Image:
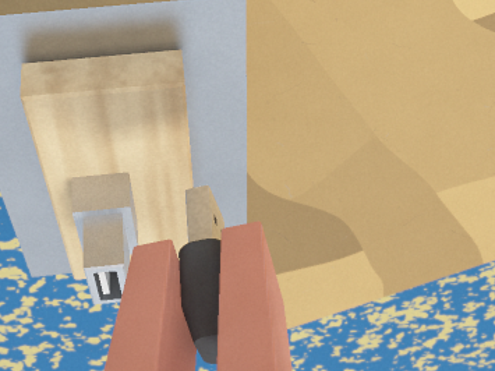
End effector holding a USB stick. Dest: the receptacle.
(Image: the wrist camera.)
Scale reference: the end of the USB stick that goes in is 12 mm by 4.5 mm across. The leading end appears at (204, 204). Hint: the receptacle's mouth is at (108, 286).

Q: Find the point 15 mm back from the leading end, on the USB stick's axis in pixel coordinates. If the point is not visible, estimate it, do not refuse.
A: (210, 275)
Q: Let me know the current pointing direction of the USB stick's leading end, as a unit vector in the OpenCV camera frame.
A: [-0.09, -0.75, 0.65]
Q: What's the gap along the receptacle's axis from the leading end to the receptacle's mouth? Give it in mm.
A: 4.1 mm
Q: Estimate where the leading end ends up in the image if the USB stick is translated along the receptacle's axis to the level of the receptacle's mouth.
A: (202, 185)
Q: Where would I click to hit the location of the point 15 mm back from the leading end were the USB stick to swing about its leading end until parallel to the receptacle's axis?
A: (212, 276)
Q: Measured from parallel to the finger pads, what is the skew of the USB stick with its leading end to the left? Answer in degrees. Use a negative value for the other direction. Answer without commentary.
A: 0
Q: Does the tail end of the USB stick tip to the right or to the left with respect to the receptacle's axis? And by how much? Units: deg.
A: 1° left
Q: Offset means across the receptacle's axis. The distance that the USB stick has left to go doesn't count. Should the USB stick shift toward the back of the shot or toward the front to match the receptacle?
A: Toward the back
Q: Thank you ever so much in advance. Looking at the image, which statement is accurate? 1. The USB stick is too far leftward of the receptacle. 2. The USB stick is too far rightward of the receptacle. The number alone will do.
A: 2
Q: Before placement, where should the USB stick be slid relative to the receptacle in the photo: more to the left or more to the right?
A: It should be slid more to the left.
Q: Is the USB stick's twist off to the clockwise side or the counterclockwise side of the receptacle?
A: counterclockwise
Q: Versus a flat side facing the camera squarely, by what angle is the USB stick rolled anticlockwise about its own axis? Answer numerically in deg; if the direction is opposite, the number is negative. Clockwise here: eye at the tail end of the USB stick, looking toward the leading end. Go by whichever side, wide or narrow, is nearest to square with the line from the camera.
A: 12
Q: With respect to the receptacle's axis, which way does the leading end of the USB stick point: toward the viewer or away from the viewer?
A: away
